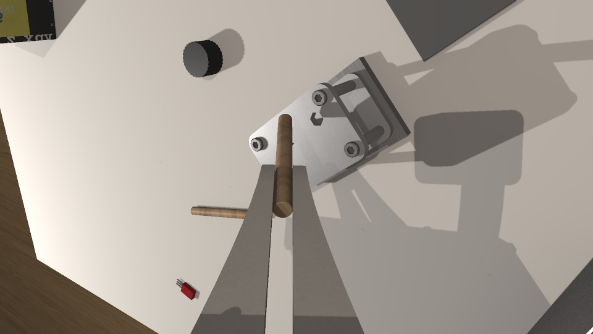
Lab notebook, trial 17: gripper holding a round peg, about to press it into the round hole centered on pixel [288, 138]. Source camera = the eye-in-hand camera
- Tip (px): (285, 119)
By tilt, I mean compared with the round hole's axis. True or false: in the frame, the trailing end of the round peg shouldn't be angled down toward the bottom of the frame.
True
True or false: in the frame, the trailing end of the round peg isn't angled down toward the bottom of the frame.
False
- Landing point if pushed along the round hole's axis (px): (294, 115)
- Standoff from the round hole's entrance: 7.7 mm
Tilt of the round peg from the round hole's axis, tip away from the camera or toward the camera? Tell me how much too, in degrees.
24° away
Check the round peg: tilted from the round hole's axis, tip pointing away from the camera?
Yes
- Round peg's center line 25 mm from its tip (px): (284, 148)
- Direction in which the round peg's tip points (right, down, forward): [-0.01, -0.52, 0.86]
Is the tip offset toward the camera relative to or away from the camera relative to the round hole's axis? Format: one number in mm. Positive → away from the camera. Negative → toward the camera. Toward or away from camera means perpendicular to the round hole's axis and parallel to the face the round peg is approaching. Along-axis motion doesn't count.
-8.2
